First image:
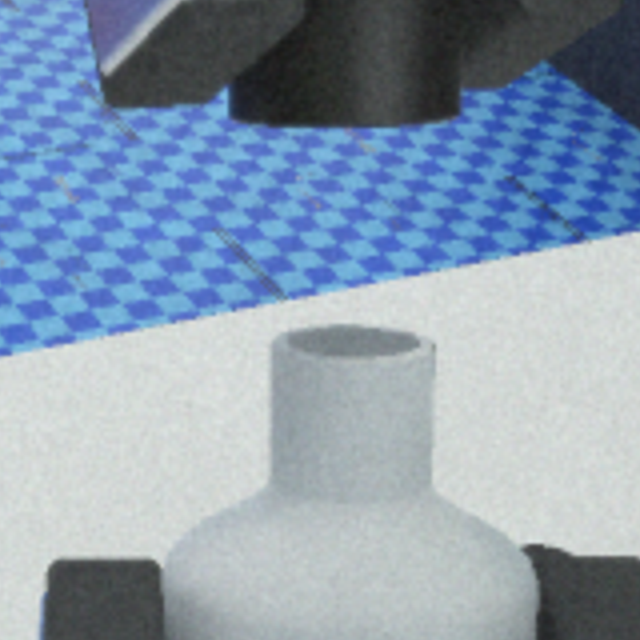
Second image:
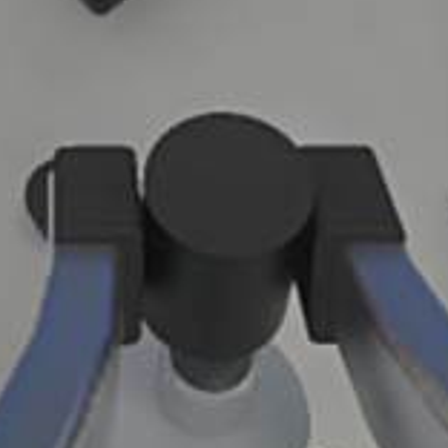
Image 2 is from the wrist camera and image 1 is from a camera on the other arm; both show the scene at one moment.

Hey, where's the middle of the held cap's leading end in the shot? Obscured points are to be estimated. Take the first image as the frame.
(344, 118)
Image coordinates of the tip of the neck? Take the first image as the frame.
(352, 341)
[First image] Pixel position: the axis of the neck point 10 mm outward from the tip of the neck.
(355, 204)
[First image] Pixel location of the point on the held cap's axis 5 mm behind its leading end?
(343, 46)
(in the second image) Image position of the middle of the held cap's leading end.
(211, 291)
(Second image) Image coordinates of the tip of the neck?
(211, 352)
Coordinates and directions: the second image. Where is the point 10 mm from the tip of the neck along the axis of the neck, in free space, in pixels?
(219, 312)
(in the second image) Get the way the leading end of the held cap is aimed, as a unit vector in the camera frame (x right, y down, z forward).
[-0.02, 0.68, 0.73]
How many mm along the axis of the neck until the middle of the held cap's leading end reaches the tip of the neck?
16.3 mm
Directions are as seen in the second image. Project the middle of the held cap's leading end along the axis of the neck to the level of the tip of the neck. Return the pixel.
(198, 358)
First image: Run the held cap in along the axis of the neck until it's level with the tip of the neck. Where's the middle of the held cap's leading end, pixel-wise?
(339, 345)
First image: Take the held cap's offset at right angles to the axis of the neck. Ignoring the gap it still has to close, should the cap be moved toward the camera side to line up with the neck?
No
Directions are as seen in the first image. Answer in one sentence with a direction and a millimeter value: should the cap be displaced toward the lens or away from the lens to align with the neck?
It should be displaced 1.4 mm away from the lens.
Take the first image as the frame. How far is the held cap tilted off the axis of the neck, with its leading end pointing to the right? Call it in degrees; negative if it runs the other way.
1
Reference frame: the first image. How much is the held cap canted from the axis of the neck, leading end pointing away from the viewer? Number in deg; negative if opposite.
-2
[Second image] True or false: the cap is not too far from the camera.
True
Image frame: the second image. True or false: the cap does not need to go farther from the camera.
False
